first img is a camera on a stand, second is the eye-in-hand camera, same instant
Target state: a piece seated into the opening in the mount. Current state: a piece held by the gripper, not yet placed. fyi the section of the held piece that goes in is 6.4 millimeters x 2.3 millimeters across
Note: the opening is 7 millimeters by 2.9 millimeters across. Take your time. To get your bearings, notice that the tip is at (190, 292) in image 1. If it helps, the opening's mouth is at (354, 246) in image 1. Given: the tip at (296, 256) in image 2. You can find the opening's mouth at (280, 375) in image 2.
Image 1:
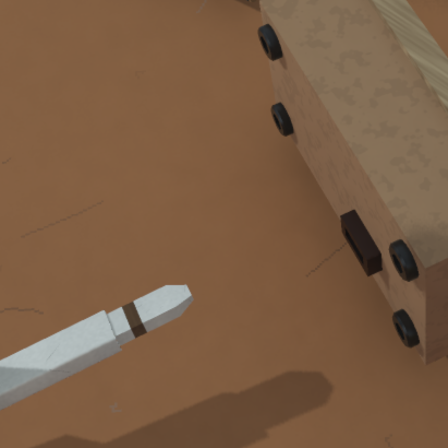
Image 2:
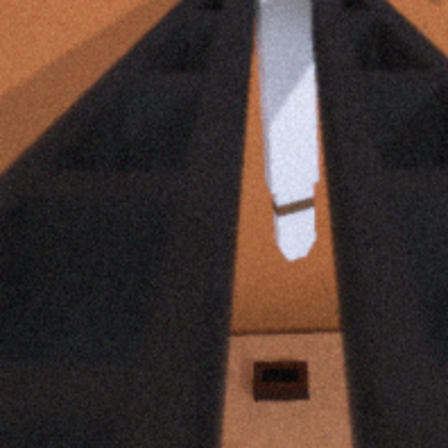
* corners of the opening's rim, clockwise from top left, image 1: (344, 226), (362, 257), (363, 265), (345, 235)
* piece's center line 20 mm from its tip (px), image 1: (84, 343)
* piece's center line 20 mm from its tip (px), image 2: (290, 153)
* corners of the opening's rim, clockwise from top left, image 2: (262, 369), (298, 367), (299, 381), (261, 382)
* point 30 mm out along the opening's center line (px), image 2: (271, 247)
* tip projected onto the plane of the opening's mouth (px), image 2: (302, 384)
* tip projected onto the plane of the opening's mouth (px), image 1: (343, 222)
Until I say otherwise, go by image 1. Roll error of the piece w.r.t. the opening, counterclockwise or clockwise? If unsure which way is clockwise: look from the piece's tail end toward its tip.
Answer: counterclockwise
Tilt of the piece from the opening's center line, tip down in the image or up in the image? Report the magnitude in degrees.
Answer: 1.5° up
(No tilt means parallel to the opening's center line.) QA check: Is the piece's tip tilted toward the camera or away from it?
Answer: The tip is tilted 2.8° toward the camera.
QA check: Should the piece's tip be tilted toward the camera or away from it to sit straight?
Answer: The tip should be tilted 2.8° away from the camera.
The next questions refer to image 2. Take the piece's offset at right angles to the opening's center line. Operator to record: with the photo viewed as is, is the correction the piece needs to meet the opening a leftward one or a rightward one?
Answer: Leftward
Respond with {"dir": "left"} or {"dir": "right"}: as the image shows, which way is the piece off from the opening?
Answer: {"dir": "right"}
